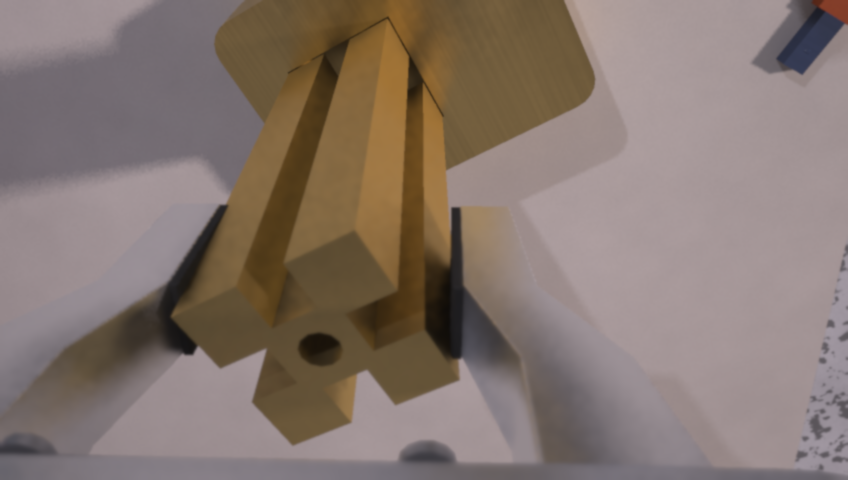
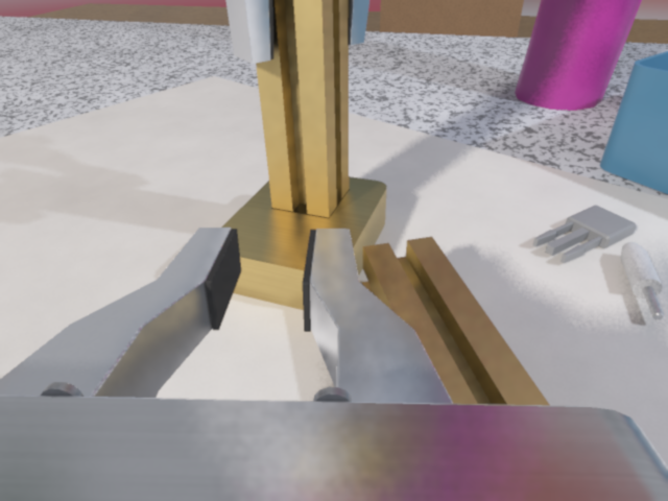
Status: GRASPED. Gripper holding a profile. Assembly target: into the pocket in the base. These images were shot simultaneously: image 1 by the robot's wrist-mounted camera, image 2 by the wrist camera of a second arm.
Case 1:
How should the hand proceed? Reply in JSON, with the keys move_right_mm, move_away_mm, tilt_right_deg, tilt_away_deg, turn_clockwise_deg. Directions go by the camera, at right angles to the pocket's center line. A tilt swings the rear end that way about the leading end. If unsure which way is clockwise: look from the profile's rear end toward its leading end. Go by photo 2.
{"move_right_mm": 0.0, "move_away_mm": -0.1, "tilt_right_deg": 0, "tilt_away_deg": 0, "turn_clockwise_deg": 0}

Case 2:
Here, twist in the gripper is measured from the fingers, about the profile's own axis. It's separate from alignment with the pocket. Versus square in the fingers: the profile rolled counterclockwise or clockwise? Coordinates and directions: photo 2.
Counterclockwise

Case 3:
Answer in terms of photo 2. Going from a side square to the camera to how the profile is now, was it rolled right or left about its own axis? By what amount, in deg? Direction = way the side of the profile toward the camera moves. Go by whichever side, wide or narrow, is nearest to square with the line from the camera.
24° left
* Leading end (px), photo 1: (366, 95)
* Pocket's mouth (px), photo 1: (367, 94)
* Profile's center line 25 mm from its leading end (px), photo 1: (360, 133)
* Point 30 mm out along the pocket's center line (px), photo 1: (359, 141)
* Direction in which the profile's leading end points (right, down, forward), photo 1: [0.00, -0.54, 0.84]
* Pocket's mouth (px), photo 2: (311, 198)
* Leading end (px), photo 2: (311, 198)
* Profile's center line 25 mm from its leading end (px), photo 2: (309, 152)
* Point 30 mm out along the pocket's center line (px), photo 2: (308, 143)
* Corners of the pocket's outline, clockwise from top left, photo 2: (296, 181), (349, 189), (329, 218), (271, 208)
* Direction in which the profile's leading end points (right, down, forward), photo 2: [0.03, 0.81, 0.59]
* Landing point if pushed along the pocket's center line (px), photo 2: (311, 198)
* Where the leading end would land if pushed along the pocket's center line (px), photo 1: (367, 95)

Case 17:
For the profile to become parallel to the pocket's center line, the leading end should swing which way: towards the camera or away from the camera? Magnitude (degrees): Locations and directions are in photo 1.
0°

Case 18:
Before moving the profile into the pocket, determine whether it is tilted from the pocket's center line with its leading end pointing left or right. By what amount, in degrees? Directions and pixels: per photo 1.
0°

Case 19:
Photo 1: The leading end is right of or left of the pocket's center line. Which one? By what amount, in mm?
0.1 mm left
